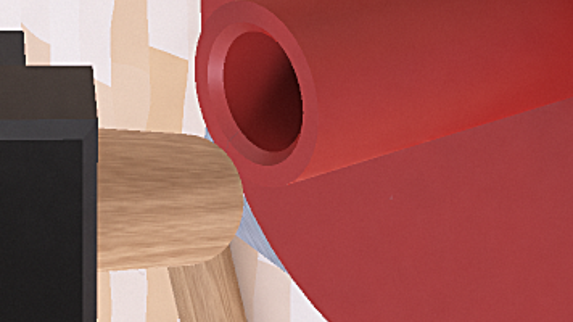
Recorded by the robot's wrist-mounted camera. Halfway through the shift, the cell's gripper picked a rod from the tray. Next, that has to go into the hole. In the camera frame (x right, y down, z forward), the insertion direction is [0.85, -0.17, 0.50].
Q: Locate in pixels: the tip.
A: (184, 199)
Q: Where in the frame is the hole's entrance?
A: (253, 94)
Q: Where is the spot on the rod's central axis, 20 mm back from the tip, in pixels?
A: (104, 199)
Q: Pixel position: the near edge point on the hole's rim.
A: (290, 82)
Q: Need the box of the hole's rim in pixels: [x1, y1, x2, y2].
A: [214, 33, 295, 154]
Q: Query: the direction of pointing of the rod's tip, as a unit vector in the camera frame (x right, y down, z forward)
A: [0.54, 0.11, 0.83]
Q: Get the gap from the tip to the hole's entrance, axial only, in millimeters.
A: 24.9 mm
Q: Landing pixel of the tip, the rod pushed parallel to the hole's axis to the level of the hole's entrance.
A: (333, 154)
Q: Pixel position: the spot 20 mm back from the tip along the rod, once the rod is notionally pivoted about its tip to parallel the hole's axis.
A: (50, 239)
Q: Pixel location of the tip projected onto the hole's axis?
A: (108, 132)
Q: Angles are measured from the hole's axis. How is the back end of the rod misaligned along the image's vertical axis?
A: Tilted up
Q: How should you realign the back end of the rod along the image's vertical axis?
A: Tilt it down
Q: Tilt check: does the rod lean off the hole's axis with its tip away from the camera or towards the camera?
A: away
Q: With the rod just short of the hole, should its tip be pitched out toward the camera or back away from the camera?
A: Out toward the camera
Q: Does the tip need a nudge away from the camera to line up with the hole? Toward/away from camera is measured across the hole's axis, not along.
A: yes
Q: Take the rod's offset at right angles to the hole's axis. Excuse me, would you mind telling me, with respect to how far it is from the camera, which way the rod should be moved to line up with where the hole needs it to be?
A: Farther from the camera
